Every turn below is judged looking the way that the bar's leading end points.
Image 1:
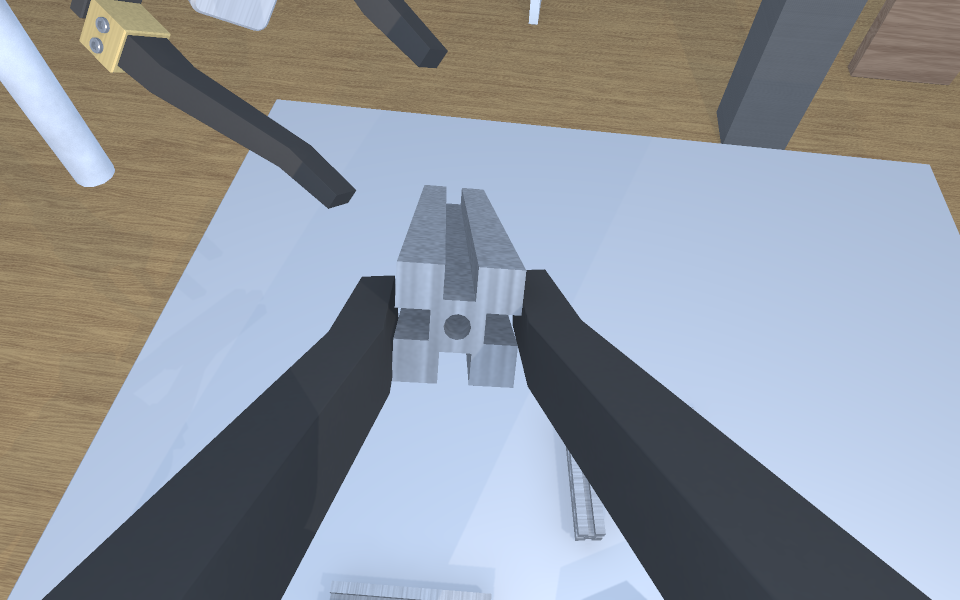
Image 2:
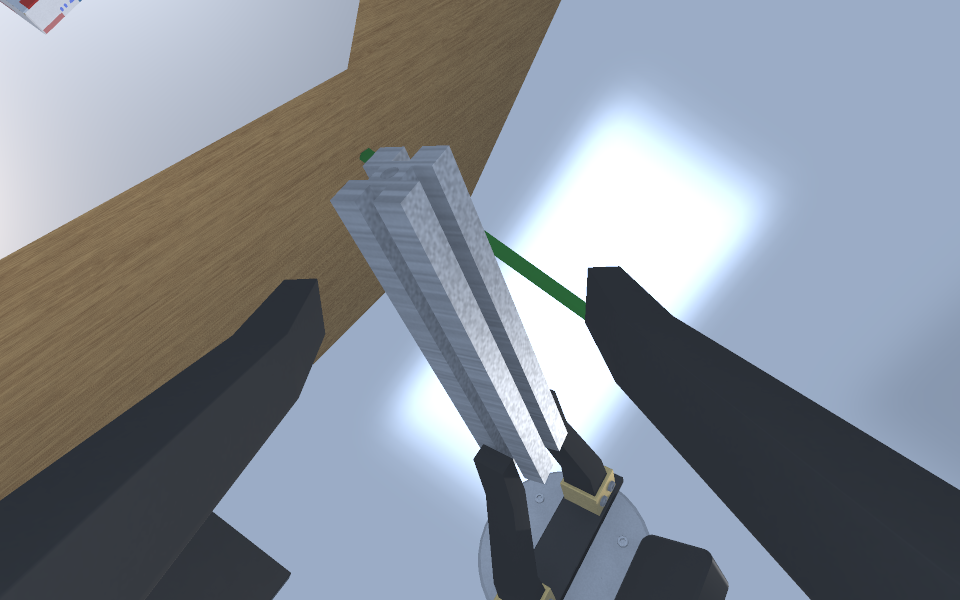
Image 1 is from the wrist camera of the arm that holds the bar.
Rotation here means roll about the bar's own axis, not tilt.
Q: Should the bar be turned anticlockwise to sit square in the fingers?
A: yes
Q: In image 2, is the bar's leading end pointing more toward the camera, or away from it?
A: toward
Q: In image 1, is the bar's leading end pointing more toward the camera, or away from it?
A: away
